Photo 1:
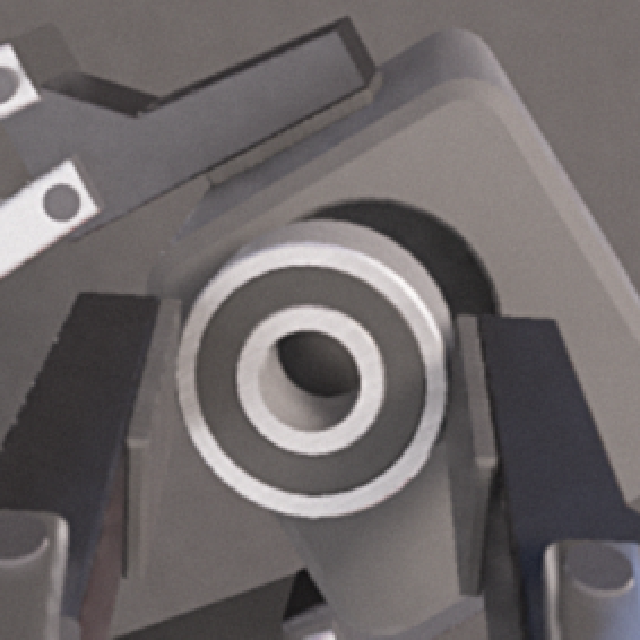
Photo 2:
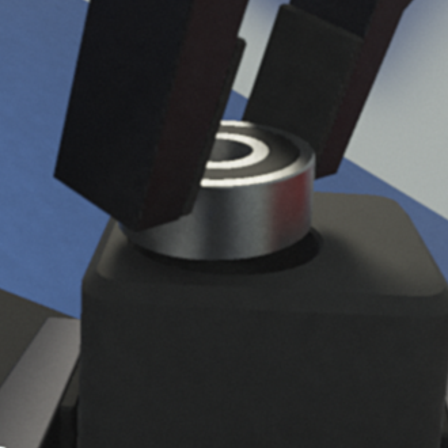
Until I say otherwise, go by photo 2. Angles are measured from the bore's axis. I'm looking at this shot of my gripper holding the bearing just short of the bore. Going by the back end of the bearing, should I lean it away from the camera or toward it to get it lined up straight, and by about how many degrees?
Away from the camera, 4°

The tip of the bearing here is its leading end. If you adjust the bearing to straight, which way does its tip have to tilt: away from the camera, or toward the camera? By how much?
Toward the camera, 4 degrees

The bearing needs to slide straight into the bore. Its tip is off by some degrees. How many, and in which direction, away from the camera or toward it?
4 degrees, away from the camera.

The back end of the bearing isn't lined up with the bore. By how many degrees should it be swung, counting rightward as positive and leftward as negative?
+3°

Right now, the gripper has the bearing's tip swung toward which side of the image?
Right

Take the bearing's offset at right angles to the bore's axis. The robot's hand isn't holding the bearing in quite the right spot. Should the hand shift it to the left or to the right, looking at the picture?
It should shift it to the right.

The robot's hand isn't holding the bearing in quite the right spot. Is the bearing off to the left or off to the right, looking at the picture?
It's off to the left.

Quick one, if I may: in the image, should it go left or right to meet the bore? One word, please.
right

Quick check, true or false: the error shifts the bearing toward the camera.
True

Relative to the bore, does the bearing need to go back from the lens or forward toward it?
Back from the lens, 4 mm.

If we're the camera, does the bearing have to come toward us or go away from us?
away from us
